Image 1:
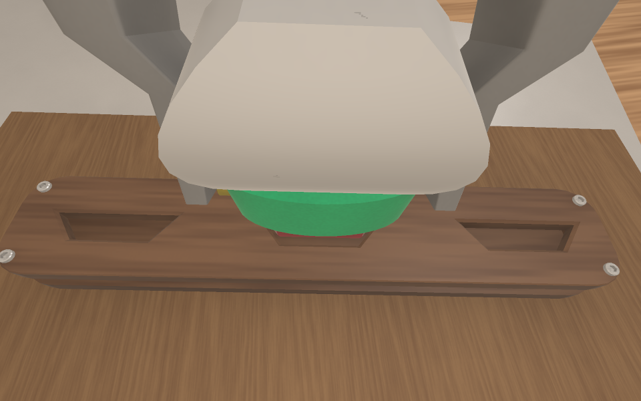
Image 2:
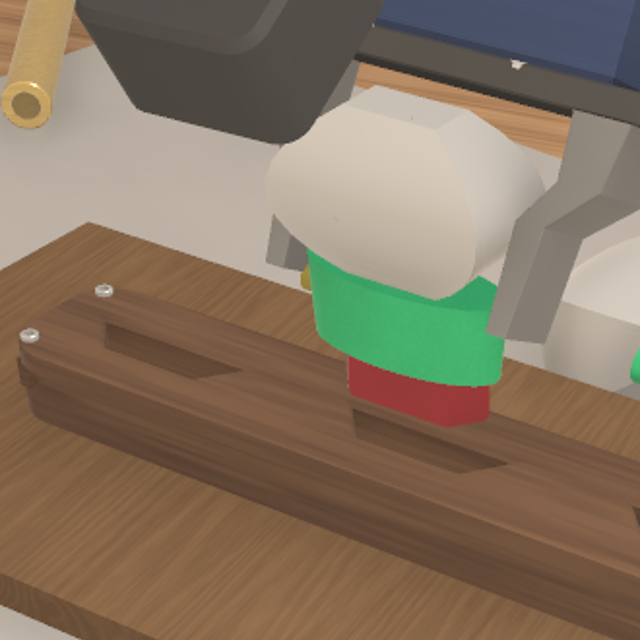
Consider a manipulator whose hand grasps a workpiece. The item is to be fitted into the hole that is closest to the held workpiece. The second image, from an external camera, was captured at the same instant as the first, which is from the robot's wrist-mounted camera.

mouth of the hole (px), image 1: (320, 230)
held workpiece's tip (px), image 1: (319, 227)
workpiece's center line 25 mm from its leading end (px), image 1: (321, 181)
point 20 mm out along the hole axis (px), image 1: (321, 201)
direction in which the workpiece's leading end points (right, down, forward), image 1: [-0.03, 0.50, 0.87]
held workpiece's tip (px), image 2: (407, 404)
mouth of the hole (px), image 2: (419, 442)
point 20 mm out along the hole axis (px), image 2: (418, 362)
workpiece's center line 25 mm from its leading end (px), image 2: (406, 299)
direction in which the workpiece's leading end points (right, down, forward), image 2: [-0.04, 0.77, 0.64]
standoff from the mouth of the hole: 11.9 mm
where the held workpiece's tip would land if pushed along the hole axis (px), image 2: (407, 451)
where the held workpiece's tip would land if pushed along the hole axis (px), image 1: (319, 242)
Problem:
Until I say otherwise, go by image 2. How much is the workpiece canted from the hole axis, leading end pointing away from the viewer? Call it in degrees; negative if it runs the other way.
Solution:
0
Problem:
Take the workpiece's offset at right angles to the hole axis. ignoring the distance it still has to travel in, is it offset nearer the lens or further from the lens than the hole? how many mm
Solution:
nearer the lens, 3.6 mm
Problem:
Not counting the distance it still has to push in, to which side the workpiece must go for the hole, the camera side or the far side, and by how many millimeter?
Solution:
To the far side, 3.6 mm.
